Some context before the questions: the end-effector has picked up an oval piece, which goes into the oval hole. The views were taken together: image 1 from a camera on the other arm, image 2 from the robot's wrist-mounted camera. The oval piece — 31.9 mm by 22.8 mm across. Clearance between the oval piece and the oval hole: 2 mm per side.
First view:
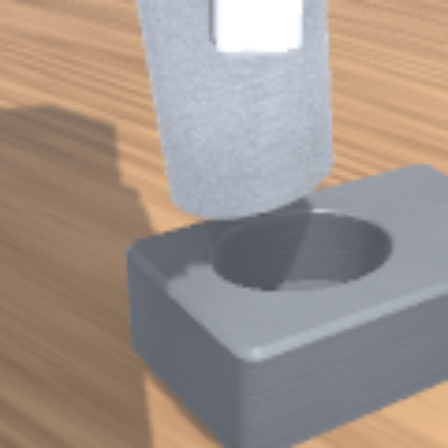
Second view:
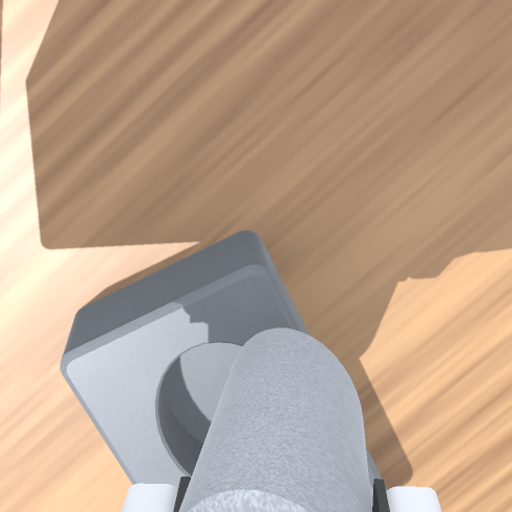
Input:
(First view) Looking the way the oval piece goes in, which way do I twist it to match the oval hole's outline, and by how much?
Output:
Counterclockwise, 5°
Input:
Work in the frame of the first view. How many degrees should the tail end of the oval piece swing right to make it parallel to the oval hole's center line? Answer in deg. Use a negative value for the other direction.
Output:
6
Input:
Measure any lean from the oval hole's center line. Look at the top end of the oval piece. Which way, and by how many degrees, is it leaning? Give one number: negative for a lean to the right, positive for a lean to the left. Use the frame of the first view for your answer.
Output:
+6°
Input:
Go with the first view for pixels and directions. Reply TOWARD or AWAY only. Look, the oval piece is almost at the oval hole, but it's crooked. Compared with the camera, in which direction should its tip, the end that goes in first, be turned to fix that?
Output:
TOWARD
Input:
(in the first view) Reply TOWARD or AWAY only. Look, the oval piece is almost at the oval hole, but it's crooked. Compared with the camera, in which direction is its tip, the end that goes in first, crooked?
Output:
AWAY
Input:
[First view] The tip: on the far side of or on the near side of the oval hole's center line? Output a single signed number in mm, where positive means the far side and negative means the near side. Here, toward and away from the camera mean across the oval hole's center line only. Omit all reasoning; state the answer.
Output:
9
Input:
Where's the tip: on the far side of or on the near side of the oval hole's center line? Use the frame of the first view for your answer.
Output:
far side
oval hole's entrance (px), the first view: x=303, y=247
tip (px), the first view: x=253, y=179
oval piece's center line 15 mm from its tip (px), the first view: x=245, y=111
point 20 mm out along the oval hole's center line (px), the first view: x=309, y=145
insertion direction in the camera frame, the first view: [-0.02, 0.80, 0.60]
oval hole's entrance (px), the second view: x=234, y=424
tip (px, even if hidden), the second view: x=296, y=409
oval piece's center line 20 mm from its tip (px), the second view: x=290, y=459
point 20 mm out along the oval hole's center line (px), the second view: x=241, y=487
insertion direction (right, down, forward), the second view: [-0.11, -0.31, 0.94]
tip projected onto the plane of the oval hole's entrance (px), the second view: x=290, y=385
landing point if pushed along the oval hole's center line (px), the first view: x=252, y=221
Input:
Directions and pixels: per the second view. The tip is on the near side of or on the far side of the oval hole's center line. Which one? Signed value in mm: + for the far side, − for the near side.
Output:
-6
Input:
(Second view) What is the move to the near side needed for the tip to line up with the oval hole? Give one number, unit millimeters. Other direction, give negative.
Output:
-6
